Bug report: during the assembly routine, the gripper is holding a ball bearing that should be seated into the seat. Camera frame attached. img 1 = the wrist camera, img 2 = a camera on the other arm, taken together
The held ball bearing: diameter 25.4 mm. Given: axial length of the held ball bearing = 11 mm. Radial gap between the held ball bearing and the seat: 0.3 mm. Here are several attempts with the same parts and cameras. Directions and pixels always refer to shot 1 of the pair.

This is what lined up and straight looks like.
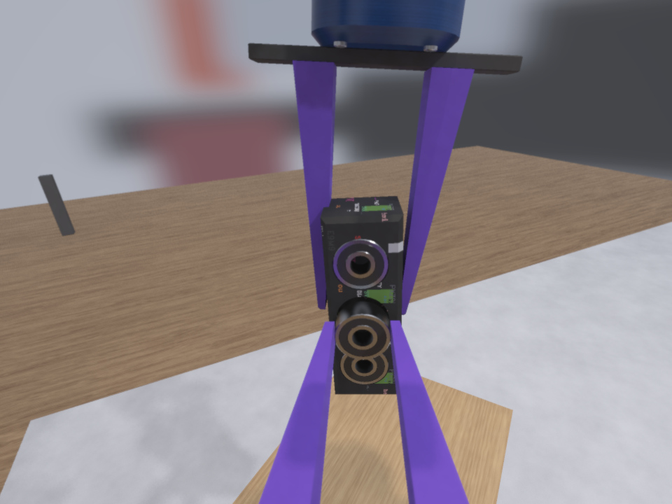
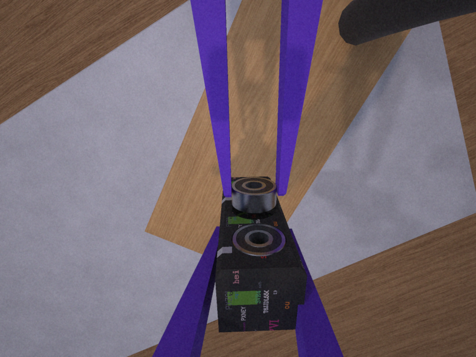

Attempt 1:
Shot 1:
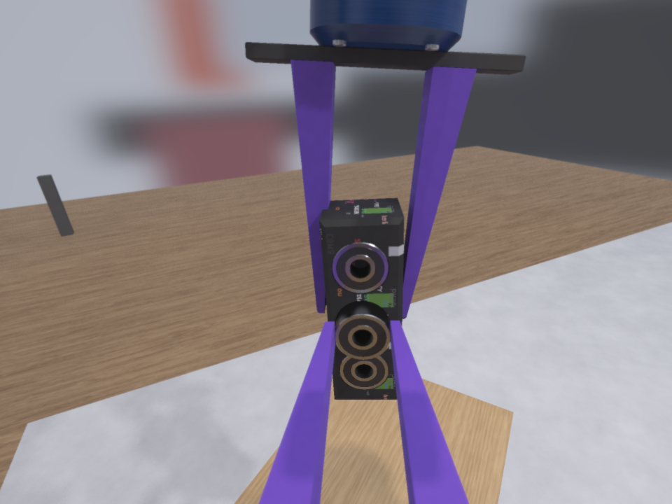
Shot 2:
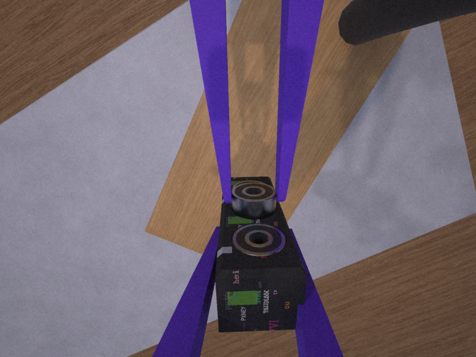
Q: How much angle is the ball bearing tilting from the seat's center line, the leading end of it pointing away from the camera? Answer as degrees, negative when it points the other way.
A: 0
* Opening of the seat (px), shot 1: (362, 323)

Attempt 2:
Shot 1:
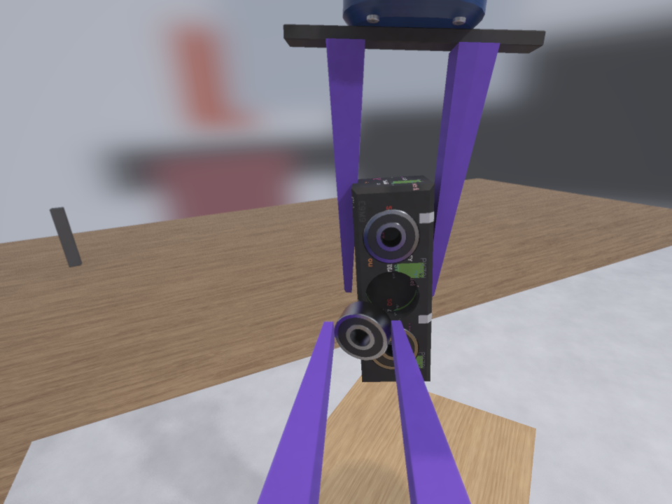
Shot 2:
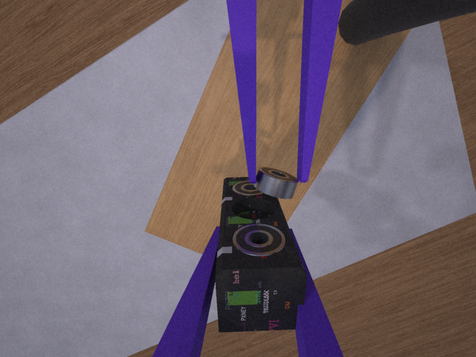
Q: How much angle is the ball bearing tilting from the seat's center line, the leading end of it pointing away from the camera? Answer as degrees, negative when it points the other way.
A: -4
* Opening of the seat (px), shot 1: (392, 296)
